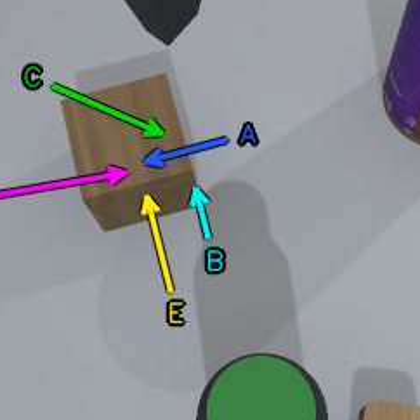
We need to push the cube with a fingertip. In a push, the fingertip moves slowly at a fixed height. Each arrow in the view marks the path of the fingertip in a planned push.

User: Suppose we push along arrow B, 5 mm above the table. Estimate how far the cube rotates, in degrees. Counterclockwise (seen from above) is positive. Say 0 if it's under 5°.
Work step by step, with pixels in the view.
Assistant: The push goes from (208, 237) to (195, 189).
In the view, it goes mostly up.
The center of mass is at (134, 155). Projected to the push's height, it's at (140, 169).
The push's line passes right of the center of mass.
Pushing up, right of the center of mass, turns it counterclockwise.
Answer: 22
